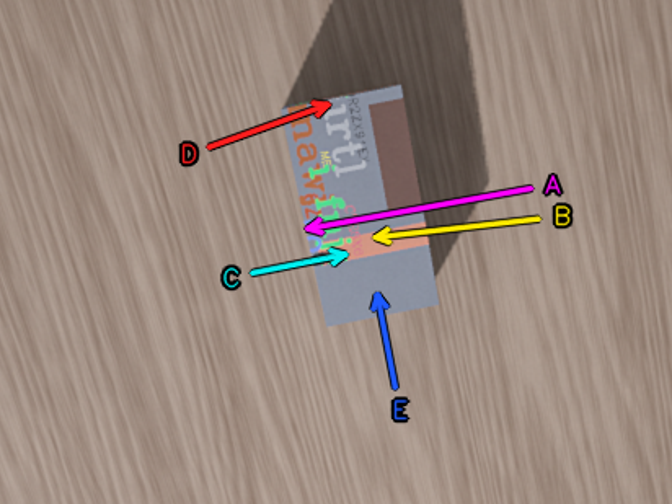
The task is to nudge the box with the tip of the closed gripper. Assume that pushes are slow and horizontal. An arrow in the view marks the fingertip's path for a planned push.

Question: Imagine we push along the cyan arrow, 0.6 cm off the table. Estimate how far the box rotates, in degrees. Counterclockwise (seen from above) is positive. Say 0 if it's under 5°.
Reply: 24
